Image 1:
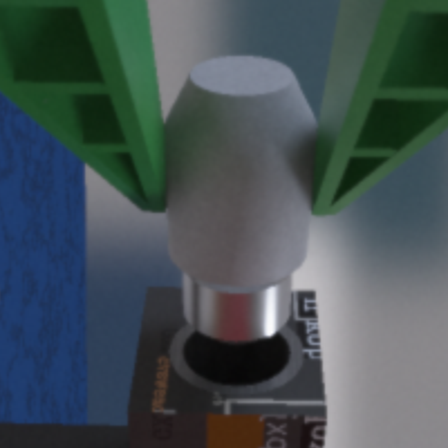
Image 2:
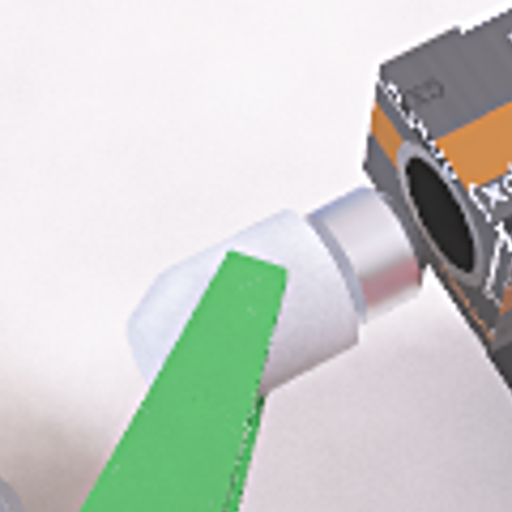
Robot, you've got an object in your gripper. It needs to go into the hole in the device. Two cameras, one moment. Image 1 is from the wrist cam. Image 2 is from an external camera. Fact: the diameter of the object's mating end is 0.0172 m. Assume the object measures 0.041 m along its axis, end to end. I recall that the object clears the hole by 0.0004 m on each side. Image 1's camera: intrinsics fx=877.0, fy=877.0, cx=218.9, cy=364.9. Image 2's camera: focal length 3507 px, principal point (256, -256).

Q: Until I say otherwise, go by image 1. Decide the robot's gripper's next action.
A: It's lined up and straight, so slide it straight in.
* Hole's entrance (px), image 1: (236, 351)
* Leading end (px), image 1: (236, 321)
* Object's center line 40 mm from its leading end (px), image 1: (241, 80)
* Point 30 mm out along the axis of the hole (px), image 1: (240, 189)
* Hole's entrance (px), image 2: (440, 214)
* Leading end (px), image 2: (403, 233)
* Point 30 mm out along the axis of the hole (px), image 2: (257, 310)
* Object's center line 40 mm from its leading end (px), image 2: (154, 363)
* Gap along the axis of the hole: 6 mm
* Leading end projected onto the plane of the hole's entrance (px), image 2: (440, 213)
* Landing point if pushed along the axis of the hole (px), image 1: (235, 350)
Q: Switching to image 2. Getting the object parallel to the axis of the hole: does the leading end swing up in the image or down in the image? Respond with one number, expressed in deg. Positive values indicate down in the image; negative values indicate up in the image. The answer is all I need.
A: 0
